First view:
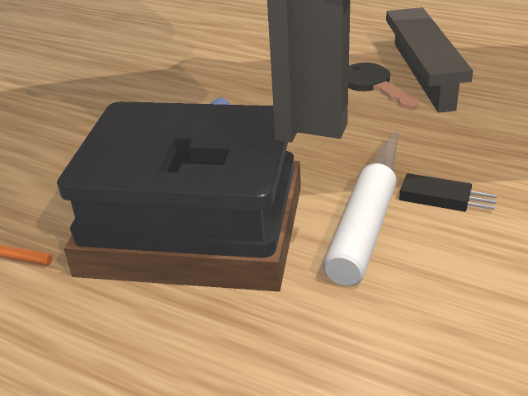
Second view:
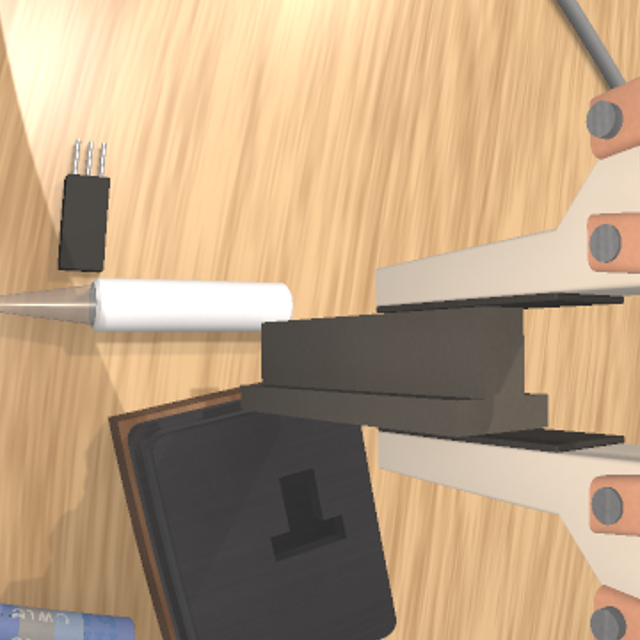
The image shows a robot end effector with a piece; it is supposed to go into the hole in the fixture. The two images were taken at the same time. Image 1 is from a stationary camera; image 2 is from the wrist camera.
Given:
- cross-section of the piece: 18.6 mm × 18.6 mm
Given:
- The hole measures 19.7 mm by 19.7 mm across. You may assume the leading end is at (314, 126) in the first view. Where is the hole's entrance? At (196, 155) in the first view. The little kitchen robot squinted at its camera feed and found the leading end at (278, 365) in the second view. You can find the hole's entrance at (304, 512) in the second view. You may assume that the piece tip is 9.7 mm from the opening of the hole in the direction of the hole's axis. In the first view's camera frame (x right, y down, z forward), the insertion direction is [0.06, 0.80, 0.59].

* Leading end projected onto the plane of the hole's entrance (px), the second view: (261, 363)

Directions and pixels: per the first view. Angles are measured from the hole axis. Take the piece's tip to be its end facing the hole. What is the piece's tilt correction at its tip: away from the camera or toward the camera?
The tip needs 4° toward the camera.

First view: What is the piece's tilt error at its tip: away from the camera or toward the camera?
The tip is off by 4° away from the camera.

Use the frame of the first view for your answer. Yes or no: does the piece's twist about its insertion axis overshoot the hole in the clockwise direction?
Yes

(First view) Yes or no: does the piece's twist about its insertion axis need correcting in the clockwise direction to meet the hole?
No
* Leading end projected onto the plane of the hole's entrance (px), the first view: (314, 153)
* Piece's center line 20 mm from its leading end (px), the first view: (313, 68)

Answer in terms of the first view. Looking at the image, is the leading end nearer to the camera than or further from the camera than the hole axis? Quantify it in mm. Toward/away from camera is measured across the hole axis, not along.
4 mm nearer

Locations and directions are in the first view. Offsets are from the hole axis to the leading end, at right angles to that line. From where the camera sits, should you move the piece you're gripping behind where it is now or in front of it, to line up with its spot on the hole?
Behind
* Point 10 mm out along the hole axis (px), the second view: (322, 520)
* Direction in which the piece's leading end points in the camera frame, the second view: [-0.67, -0.01, 0.74]

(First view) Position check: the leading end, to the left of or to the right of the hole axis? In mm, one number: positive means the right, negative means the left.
37

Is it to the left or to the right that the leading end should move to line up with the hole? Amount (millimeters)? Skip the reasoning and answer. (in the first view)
37 mm left
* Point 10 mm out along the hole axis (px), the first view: (192, 128)
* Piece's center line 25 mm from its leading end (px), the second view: (336, 366)
